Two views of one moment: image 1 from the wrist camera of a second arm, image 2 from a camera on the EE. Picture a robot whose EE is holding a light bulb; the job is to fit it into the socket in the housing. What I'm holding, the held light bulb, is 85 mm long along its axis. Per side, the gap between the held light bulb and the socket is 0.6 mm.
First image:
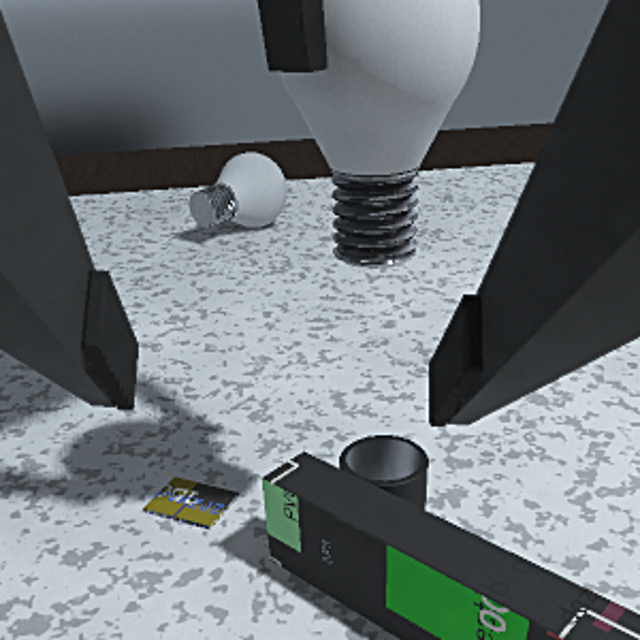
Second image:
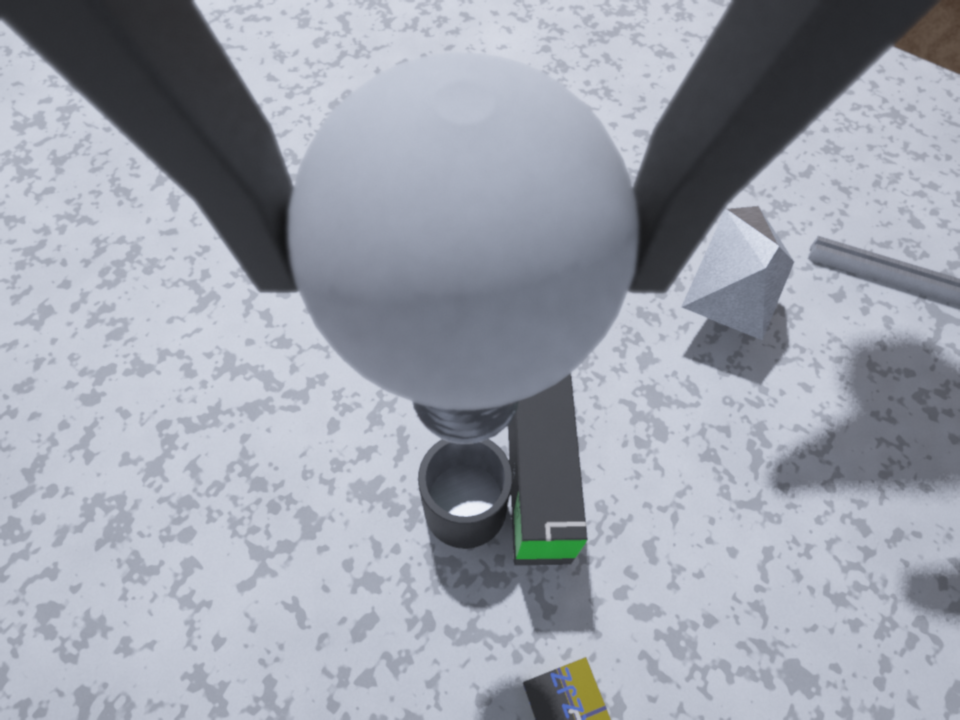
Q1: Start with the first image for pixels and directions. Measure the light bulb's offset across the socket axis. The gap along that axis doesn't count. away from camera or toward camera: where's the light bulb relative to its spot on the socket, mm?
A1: away from camera, 3.0 mm
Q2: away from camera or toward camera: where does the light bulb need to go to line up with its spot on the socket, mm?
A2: toward camera, 3.0 mm
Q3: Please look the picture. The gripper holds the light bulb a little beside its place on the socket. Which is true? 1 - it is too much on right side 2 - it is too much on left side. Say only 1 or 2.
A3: 2
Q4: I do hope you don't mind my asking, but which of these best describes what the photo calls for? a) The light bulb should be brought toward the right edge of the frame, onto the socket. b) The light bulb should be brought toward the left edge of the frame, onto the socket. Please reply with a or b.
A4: a
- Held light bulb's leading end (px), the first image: (374, 254)
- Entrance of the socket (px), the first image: (383, 458)
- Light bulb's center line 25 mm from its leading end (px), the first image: (374, 167)
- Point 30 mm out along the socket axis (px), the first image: (385, 385)
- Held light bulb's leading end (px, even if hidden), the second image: (465, 395)
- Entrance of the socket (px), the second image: (465, 476)
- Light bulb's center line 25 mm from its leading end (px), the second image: (464, 343)
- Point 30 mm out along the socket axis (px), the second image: (465, 444)
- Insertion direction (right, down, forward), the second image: [-0.02, 0.47, 0.88]
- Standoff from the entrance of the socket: 0.0735 m
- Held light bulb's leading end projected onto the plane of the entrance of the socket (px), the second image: (465, 490)
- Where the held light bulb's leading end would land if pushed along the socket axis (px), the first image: (373, 453)
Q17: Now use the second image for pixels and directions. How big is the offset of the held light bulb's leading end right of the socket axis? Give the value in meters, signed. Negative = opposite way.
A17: 0.0000
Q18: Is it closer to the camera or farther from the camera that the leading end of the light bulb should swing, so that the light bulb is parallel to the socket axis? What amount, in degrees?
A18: 1 degree closer
